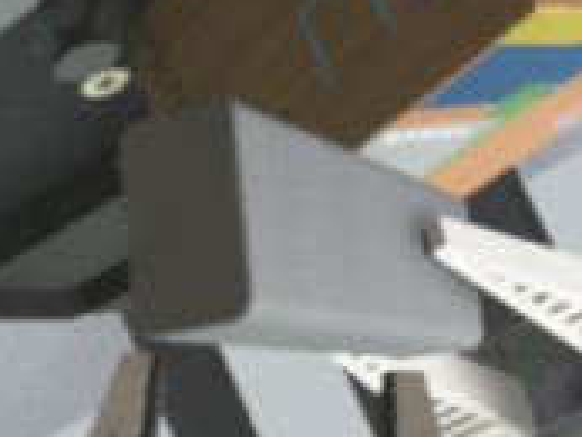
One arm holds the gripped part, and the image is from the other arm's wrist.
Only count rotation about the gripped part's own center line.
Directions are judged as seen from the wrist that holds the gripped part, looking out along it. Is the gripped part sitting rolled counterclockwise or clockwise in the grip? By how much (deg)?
17° counterclockwise
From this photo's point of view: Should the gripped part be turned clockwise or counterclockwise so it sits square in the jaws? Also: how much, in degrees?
17° counterclockwise
